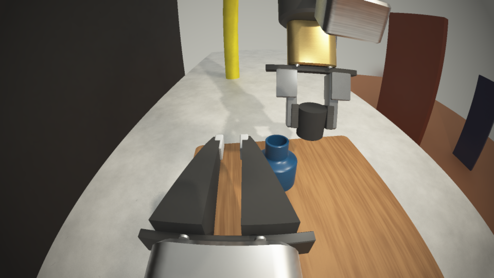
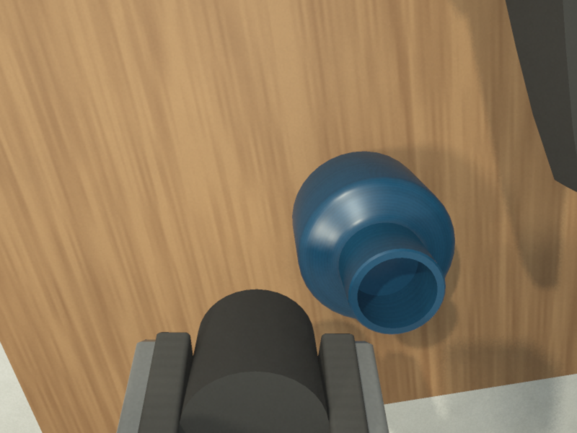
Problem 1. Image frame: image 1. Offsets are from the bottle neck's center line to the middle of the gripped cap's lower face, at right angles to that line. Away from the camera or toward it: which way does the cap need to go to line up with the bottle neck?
toward
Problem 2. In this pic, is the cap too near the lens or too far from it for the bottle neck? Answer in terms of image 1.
Too far
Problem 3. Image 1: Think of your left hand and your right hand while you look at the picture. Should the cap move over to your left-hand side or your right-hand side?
It should move over to the left-hand side.
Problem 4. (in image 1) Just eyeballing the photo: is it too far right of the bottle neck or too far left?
It's too far right.
